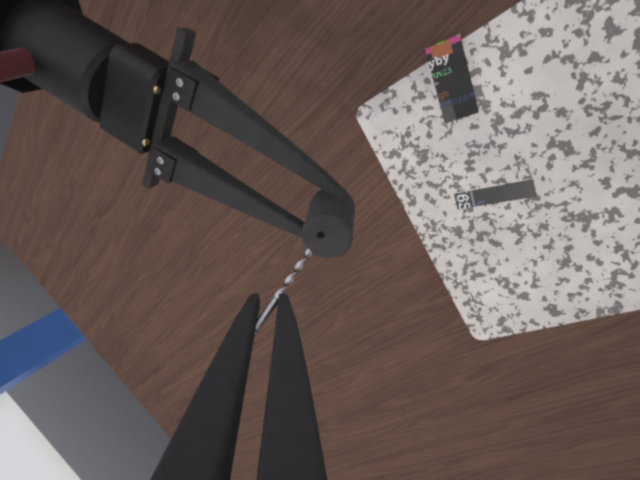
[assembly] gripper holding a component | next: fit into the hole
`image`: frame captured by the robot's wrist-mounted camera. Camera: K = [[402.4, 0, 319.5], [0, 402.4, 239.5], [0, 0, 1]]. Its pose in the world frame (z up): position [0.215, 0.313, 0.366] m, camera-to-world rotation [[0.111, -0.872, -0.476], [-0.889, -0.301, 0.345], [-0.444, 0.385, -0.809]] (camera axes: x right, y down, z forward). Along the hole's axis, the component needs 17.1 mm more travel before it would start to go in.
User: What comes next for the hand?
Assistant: Swing the component's rear end 19° to the right and 22° toward the viewer, pivoting on its leading end. Shift the component 3.8 mm to the right. Then push it straight in.
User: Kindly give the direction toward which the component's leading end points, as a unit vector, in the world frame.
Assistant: [0.40, -0.04, -0.91]
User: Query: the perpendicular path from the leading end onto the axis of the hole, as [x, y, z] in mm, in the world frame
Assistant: [-0.7, -3.5, -1.4]
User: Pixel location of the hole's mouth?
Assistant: (320, 235)
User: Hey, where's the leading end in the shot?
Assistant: (309, 251)
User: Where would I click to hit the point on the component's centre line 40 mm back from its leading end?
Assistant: (265, 314)
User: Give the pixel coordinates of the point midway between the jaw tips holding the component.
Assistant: (269, 299)
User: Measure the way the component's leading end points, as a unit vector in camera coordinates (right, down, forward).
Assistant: [0.48, -0.69, 0.53]
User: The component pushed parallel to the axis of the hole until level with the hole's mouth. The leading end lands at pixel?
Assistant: (314, 233)
